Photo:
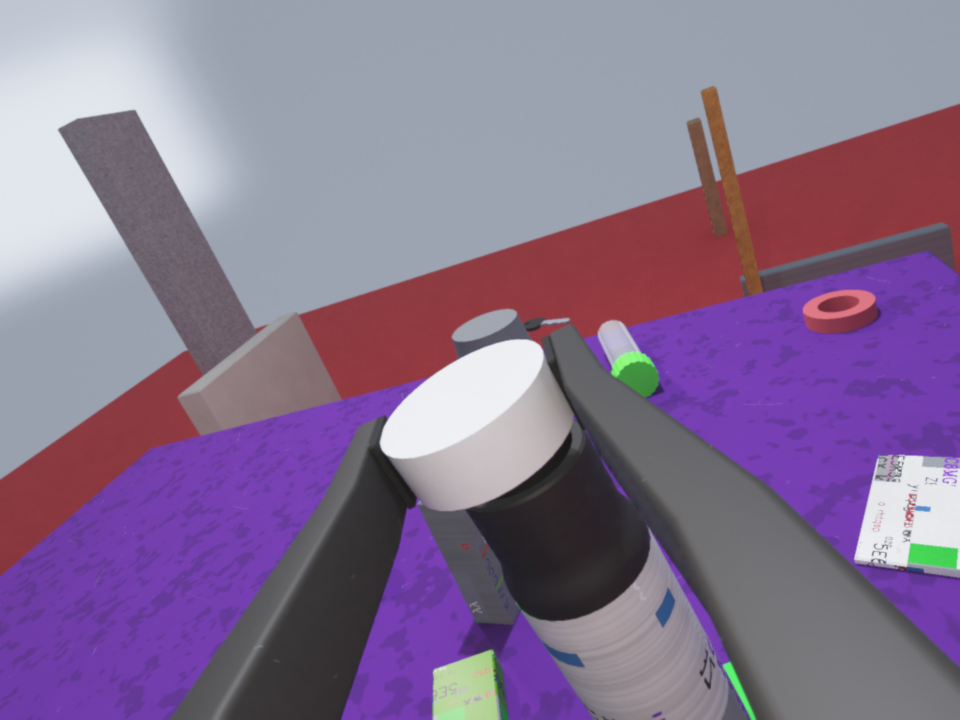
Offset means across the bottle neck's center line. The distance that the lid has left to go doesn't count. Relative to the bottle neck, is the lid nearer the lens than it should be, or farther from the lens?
Nearer
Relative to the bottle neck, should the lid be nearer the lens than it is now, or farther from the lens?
Farther
